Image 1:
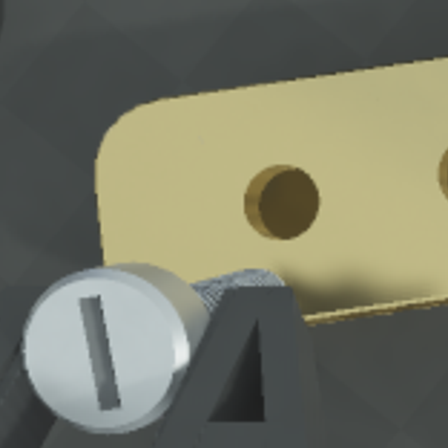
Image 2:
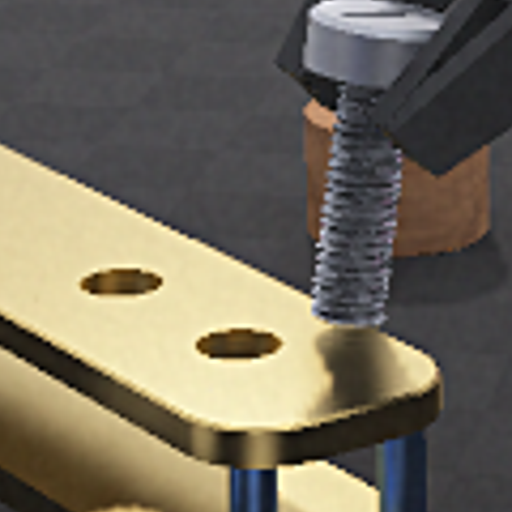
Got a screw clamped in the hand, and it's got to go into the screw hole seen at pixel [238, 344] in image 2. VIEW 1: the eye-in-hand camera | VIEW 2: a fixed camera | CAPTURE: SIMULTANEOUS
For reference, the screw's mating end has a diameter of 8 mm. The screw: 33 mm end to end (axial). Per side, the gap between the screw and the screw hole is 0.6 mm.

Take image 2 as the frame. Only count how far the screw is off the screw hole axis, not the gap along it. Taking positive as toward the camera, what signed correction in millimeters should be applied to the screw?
+3.2 mm
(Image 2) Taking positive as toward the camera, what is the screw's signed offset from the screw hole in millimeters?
-3.2 mm
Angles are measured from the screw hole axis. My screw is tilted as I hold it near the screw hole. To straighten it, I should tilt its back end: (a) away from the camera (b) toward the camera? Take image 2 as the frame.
b
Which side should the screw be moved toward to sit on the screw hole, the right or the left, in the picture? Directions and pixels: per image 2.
left
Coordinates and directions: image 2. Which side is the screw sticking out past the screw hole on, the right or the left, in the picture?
right
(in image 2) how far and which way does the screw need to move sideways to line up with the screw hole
11.4 mm left
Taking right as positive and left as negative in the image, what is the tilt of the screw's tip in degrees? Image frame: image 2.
-7.7°
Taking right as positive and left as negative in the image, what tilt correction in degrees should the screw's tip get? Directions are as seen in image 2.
7.7°
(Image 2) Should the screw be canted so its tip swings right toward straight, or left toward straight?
Right
